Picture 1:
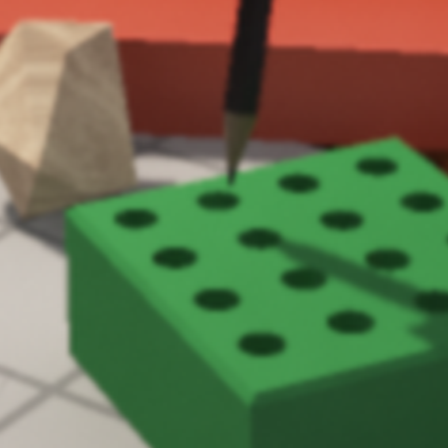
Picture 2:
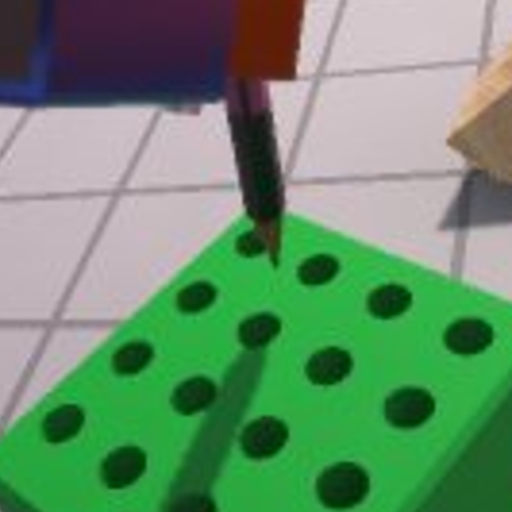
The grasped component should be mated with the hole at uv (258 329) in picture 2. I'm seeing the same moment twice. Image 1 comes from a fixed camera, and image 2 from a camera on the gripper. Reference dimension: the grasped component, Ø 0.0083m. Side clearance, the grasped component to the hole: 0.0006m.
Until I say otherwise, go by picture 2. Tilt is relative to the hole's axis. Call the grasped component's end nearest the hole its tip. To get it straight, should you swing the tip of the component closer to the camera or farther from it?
closer
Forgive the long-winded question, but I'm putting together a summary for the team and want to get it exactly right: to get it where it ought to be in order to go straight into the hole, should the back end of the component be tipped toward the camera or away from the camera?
Away
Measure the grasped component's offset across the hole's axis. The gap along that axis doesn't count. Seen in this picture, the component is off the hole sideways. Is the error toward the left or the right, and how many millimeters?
Toward the right, 7.7 mm
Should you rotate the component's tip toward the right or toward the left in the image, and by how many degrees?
Toward the right, 6.6°
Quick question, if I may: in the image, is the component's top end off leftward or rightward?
It is off 6.6° rightward.
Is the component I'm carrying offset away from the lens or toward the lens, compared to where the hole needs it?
It's offset away from the lens.
